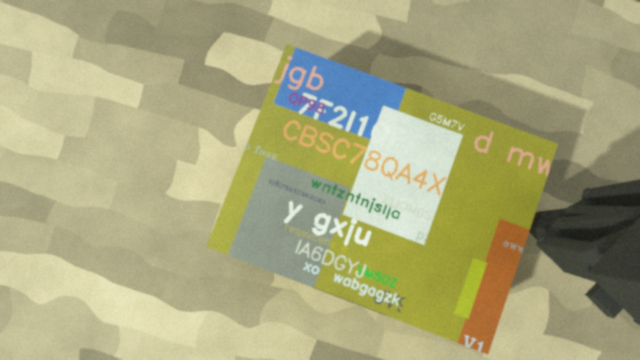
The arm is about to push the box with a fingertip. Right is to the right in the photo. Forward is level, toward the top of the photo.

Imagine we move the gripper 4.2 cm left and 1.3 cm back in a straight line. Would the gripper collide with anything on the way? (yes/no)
yes
